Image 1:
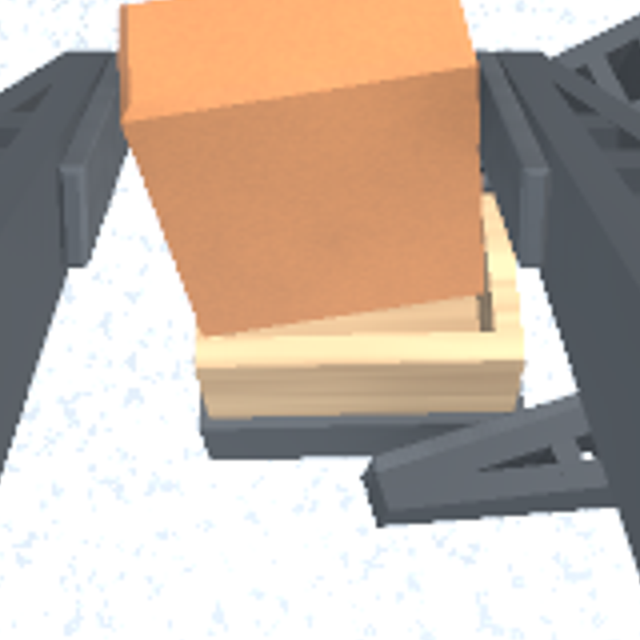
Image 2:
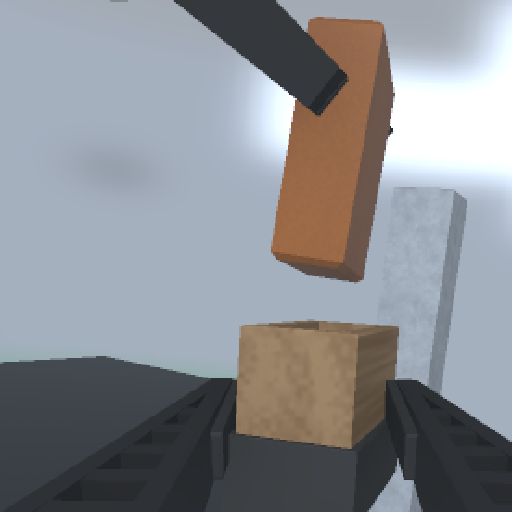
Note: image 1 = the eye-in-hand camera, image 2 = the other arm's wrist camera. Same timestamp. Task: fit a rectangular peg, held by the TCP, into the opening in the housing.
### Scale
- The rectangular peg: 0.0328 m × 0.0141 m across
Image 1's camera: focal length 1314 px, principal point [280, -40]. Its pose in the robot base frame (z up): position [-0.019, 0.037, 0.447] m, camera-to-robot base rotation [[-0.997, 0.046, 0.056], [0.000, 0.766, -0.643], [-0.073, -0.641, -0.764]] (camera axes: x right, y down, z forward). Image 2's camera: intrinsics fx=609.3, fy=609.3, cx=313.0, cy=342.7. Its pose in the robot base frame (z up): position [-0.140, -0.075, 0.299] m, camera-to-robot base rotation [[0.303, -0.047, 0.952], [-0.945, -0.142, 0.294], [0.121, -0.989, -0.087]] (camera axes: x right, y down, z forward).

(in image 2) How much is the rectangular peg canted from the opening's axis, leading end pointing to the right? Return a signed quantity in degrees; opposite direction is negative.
-6
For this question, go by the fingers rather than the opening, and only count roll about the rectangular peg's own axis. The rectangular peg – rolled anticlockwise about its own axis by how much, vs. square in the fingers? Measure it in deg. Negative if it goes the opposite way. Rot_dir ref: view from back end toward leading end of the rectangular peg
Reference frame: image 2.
7
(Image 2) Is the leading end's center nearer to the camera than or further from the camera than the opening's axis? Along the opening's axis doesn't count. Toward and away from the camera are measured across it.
Further
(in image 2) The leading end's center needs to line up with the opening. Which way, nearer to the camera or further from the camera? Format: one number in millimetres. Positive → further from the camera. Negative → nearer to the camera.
-3.1
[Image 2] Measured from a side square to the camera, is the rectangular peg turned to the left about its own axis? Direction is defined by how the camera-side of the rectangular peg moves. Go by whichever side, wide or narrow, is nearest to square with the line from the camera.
Yes
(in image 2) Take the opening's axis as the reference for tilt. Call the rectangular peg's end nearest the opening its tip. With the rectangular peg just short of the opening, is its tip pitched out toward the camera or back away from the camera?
Out toward the camera
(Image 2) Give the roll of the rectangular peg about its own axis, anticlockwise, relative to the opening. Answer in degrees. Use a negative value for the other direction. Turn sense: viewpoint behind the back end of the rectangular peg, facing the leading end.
6
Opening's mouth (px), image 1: [355, 276]
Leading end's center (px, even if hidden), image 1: [336, 266]
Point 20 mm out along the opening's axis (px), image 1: [353, 207]
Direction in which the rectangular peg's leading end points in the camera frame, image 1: [0.13, 0.66, 0.74]
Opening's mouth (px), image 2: [329, 325]
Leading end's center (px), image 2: [321, 272]
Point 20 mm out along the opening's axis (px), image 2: [335, 229]
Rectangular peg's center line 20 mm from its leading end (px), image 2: [336, 179]
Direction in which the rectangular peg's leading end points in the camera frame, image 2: [-0.17, 0.98, 0.04]
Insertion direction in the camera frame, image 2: [-0.06, 1.00, 0.08]
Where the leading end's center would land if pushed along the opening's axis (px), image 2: [318, 324]
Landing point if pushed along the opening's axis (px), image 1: [338, 302]
